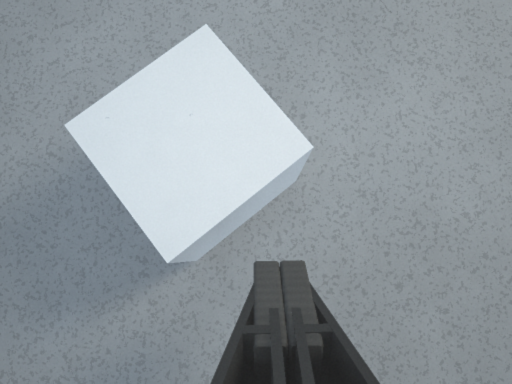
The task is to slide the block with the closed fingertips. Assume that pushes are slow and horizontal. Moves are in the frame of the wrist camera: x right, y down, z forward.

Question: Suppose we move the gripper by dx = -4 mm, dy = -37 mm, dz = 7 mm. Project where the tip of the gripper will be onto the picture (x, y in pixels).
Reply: (264, 157)

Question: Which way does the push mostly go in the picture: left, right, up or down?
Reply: up

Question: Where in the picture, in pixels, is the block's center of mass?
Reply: (200, 158)

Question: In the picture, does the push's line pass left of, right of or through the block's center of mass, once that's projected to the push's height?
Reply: Right of it

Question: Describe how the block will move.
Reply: It slides, and turns counterclockwise by about 25° (seen from above).

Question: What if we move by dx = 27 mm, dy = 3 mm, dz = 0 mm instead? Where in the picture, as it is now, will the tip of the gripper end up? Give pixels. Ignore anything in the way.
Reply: (373, 297)

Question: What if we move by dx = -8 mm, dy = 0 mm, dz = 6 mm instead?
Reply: (252, 281)

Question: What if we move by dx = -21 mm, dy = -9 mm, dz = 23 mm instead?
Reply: (214, 244)

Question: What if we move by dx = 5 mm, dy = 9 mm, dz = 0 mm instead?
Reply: (296, 320)

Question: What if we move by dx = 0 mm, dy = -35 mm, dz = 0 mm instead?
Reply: (278, 165)
